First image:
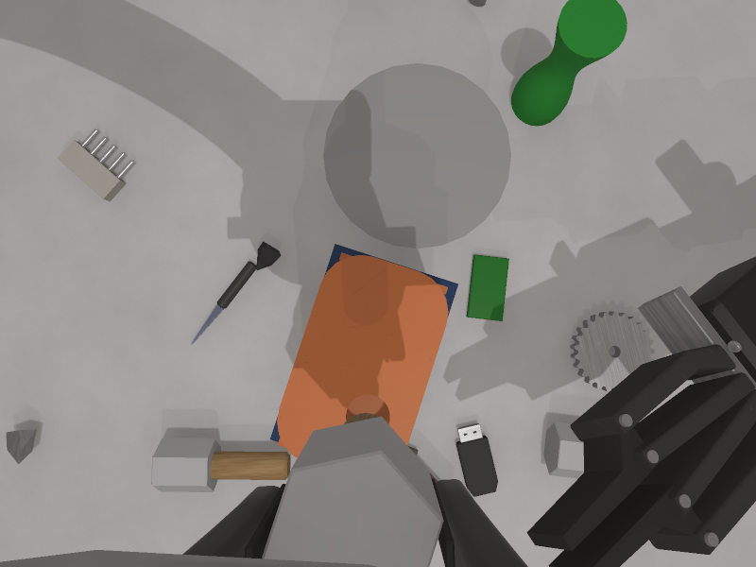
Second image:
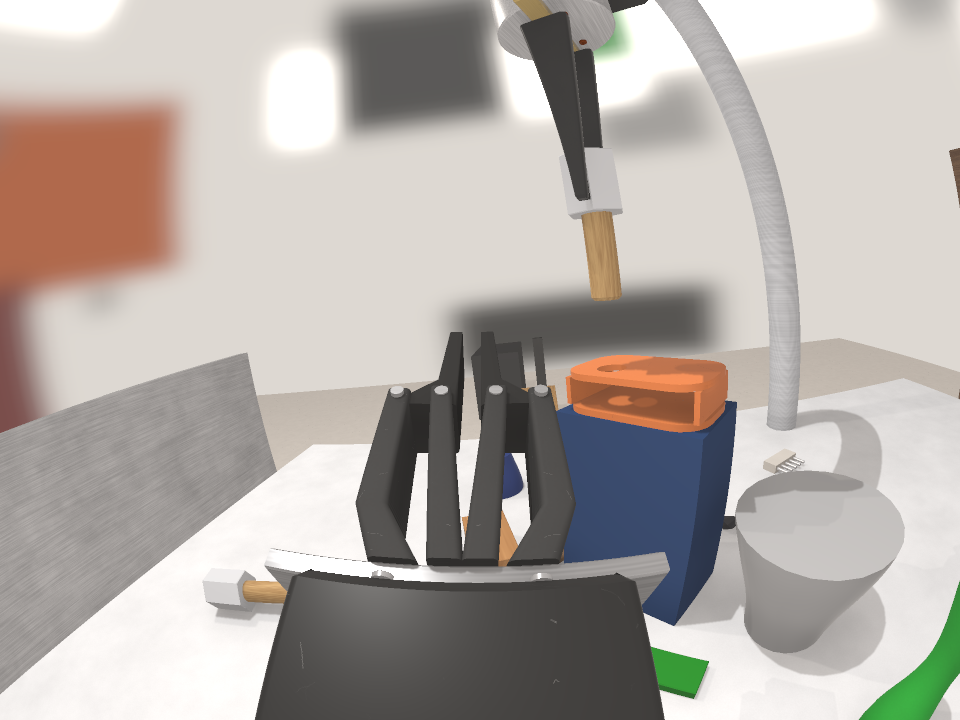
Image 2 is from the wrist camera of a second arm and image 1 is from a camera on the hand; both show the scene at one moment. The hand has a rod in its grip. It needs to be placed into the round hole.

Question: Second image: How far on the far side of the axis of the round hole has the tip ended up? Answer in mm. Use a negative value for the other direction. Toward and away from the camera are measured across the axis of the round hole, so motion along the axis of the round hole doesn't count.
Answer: 0
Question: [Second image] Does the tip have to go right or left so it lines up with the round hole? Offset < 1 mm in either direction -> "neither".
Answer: neither
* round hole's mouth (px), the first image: (367, 416)
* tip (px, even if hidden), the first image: (365, 438)
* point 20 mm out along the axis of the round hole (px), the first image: (366, 427)
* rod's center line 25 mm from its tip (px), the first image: (362, 459)
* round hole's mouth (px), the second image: (612, 368)
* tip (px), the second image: (606, 299)
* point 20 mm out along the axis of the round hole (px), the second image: (609, 332)
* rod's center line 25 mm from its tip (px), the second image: (601, 253)
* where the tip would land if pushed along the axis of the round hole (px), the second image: (612, 368)
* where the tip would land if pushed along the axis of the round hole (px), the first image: (368, 416)
